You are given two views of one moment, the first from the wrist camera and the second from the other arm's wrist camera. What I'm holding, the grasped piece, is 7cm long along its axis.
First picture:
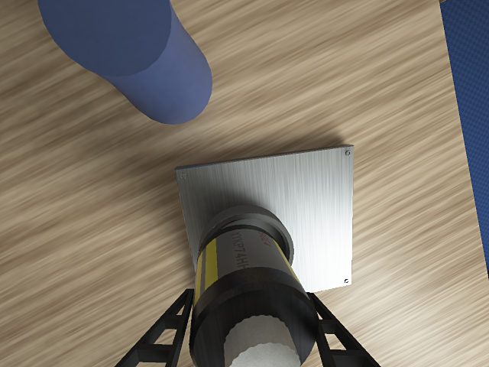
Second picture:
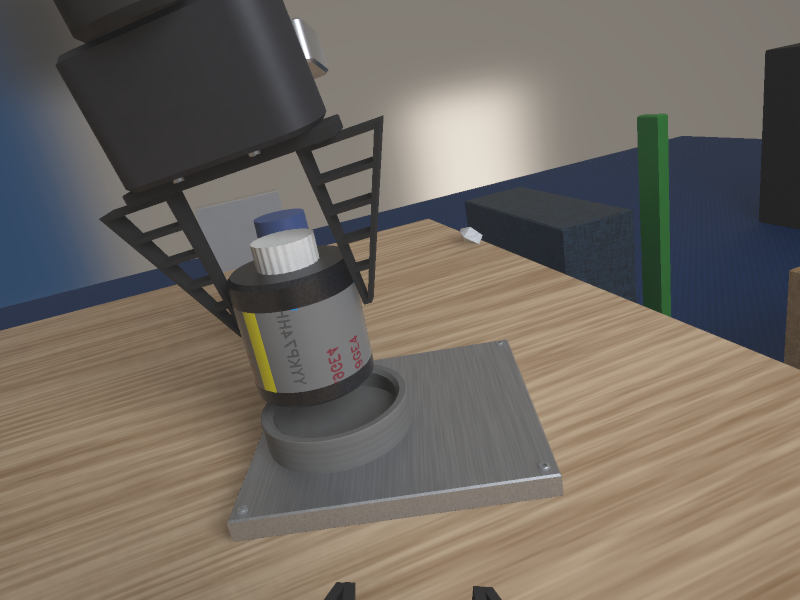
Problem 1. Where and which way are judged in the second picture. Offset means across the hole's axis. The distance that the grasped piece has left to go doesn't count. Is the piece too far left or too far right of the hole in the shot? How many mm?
Left, 5.1 mm

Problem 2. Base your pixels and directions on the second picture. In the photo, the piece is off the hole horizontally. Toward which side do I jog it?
The right side

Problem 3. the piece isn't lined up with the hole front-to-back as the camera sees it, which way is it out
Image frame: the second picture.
back, away from the camera
